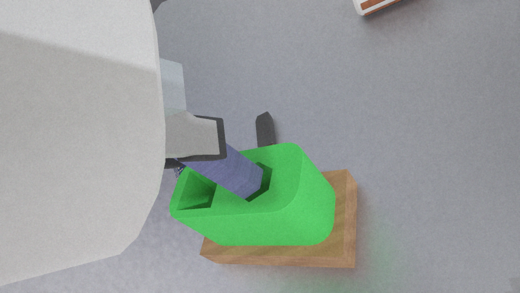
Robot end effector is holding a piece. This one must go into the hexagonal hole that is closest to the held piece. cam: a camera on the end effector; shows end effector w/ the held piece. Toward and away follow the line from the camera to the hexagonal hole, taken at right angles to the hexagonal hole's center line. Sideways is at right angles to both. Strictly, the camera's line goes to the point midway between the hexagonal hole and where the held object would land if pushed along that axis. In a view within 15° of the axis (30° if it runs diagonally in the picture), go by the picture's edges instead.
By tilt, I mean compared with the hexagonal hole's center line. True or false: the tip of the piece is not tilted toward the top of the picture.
False
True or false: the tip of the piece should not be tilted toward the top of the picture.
True
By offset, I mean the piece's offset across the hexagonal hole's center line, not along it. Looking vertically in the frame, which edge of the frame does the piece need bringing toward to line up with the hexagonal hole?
The top edge
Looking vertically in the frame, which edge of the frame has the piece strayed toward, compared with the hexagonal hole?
The bottom edge
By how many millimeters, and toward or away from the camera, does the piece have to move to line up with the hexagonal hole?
2.0 mm toward the camera.
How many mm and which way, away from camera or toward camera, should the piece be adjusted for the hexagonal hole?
2.0 mm toward the camera.
